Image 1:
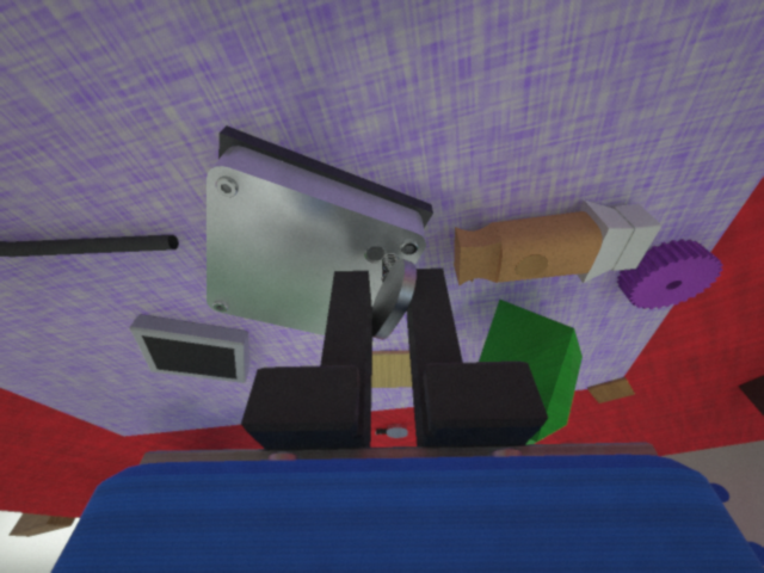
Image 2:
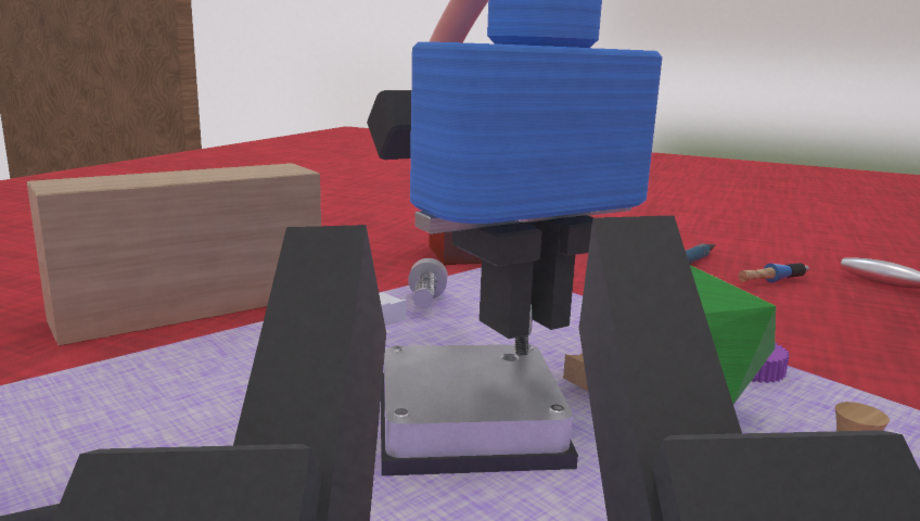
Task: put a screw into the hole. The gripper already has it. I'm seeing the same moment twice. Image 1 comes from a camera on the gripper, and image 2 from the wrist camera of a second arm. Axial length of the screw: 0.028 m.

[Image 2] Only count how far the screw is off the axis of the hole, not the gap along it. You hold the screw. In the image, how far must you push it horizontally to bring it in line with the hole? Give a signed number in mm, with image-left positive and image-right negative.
+4.8 mm
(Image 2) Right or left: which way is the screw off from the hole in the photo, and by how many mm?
Right, 4.8 mm
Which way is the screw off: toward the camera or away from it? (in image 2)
Away from the camera, 2.0 mm.
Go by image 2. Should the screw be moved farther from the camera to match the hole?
No
